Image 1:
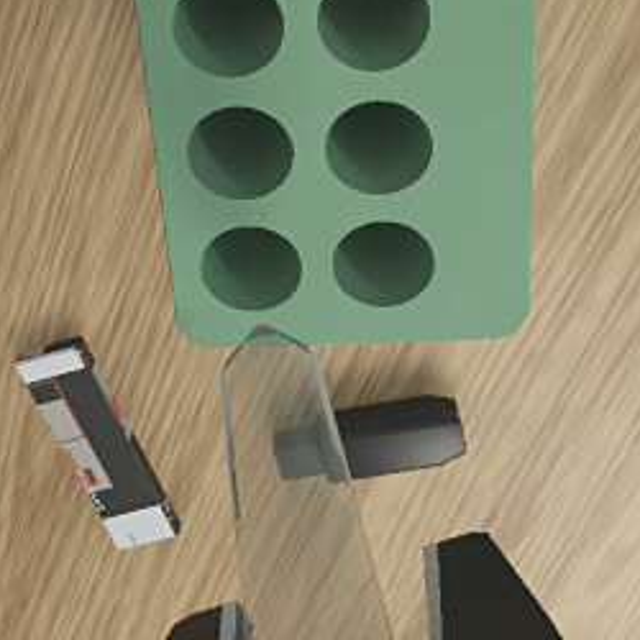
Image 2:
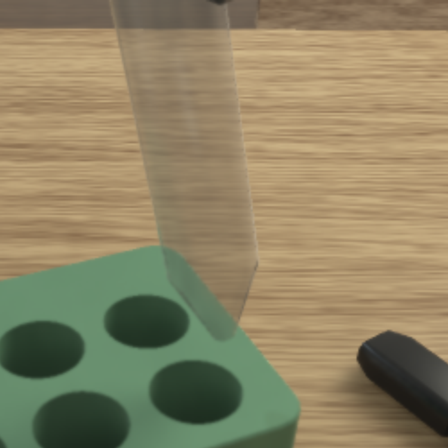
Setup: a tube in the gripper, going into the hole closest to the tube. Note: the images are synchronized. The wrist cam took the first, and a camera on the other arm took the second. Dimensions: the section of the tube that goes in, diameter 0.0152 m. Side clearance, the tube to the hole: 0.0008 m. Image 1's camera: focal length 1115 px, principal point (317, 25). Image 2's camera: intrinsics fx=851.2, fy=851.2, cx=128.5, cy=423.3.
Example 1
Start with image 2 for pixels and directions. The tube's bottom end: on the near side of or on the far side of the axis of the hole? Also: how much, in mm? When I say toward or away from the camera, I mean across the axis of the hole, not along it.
5 mm to the far side
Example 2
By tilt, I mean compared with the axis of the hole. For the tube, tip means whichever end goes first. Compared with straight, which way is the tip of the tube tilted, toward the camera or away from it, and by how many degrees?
Toward the camera, 4°
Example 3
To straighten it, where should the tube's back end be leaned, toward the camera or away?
It should be leaned toward the camera.
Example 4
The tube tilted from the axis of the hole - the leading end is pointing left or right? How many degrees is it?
13° right
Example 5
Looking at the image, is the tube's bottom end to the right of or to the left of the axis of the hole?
right
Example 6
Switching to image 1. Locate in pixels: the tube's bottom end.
(262, 335)
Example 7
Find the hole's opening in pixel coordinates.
(251, 269)
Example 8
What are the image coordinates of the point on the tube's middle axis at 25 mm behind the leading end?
(279, 425)
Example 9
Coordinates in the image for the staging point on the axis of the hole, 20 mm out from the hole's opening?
(241, 349)
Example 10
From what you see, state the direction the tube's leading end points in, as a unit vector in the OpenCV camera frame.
[-0.14, -0.23, 0.96]
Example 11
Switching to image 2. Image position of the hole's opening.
(195, 391)
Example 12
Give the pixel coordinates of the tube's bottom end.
(223, 334)
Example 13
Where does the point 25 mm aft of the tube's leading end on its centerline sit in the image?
(201, 202)
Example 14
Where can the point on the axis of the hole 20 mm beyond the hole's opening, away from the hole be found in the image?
(202, 300)
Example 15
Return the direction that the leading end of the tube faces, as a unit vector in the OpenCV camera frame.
[0.21, 0.75, 0.62]
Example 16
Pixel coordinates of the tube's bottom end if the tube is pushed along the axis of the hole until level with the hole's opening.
(219, 375)
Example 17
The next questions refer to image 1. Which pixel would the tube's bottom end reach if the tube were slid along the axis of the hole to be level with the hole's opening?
(265, 298)
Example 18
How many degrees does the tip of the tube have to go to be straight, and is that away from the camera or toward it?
11°, toward the camera
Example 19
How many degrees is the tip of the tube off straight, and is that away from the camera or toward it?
11°, away from the camera
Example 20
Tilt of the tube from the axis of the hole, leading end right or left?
left
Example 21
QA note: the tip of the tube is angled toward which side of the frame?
Left
